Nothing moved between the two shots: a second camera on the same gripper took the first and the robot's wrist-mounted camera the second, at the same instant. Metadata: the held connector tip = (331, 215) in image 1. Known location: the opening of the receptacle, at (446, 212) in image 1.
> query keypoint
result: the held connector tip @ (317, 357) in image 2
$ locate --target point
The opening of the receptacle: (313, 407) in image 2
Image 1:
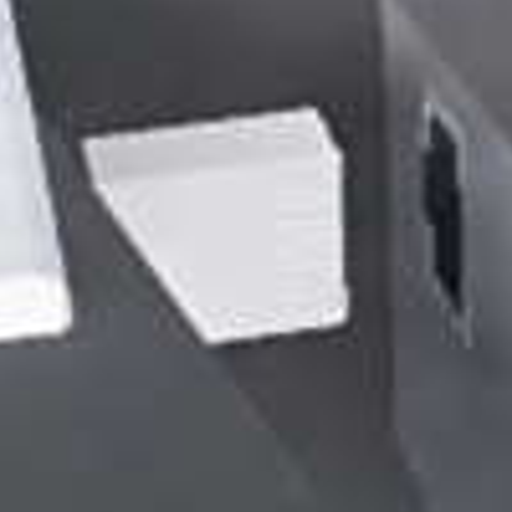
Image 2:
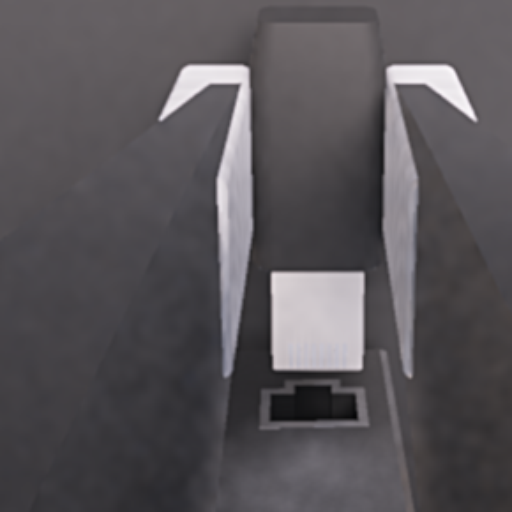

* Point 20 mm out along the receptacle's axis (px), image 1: (129, 257)
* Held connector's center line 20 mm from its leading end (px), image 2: (317, 219)
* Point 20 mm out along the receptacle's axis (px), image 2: (313, 272)
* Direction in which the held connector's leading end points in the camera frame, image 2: [0.00, 0.95, 0.31]
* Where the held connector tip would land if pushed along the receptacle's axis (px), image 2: (317, 403)
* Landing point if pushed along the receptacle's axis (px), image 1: (442, 198)

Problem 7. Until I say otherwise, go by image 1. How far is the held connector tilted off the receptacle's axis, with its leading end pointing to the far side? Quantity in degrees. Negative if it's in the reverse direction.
0

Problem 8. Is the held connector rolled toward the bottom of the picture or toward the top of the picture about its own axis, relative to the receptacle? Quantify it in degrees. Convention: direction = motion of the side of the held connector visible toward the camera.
2° down

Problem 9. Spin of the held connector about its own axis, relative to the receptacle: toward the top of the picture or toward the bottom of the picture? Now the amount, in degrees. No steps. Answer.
2° down

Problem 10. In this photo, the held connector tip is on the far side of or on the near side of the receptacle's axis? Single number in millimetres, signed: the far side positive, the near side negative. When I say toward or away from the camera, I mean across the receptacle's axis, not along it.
+0.5

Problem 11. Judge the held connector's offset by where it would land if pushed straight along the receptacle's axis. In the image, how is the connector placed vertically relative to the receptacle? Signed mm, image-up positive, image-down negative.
+0.9 mm

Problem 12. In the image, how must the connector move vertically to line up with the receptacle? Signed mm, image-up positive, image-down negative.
-0.9 mm

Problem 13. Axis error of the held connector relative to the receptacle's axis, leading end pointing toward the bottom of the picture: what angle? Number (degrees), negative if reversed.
0
